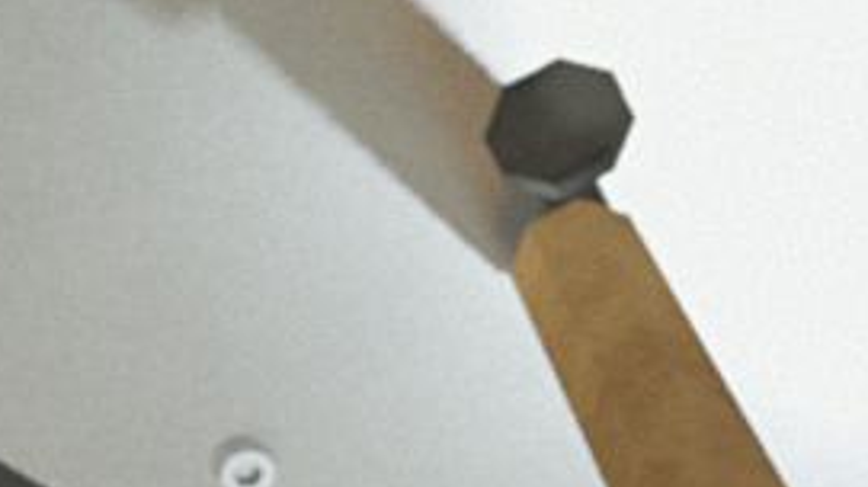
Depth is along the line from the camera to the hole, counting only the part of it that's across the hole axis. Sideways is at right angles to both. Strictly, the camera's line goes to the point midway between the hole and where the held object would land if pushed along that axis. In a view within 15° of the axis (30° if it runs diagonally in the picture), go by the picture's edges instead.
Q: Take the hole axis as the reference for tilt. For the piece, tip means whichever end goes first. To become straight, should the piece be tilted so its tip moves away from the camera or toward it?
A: It should be tilted so its tip moves toward the camera.
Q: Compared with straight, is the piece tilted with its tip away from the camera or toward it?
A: It's tilted with its tip away from the camera.
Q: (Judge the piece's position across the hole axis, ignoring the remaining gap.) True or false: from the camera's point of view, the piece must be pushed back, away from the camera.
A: False
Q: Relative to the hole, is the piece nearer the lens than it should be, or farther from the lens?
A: Farther
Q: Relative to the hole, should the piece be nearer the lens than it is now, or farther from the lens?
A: Nearer
